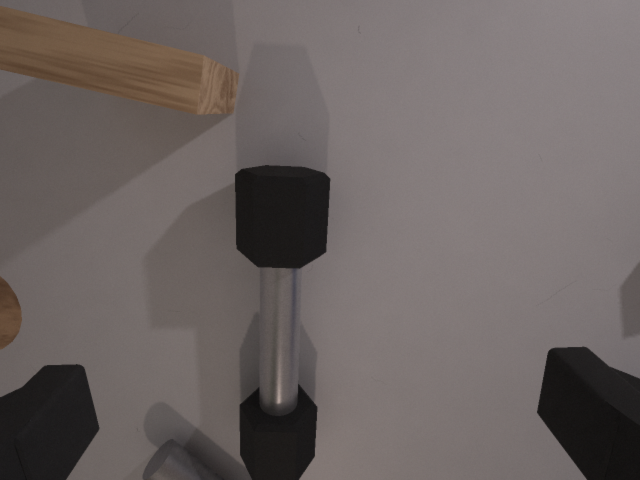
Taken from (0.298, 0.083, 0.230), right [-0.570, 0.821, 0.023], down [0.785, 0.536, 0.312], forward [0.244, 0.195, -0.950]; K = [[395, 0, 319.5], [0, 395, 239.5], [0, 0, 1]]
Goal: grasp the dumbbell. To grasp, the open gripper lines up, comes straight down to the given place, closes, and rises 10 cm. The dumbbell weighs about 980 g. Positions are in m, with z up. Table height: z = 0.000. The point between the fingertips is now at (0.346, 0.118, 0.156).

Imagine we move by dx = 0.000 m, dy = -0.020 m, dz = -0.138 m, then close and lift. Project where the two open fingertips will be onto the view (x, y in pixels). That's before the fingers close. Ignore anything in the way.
(191, 205) and (374, 200)

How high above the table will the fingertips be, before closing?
0.018 m

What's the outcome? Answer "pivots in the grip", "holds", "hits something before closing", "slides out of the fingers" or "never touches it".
pivots in the grip

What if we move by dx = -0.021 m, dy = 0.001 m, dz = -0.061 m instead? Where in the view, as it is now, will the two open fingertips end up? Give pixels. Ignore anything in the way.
(210, 239) and (489, 231)

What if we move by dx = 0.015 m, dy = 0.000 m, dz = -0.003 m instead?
(71, 434) and (489, 418)

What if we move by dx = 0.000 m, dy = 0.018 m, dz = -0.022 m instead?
(193, 374) and (544, 361)

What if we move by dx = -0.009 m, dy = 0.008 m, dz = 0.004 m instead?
(137, 400) and (609, 383)

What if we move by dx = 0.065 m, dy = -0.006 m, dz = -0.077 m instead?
(107, 373) and (332, 365)
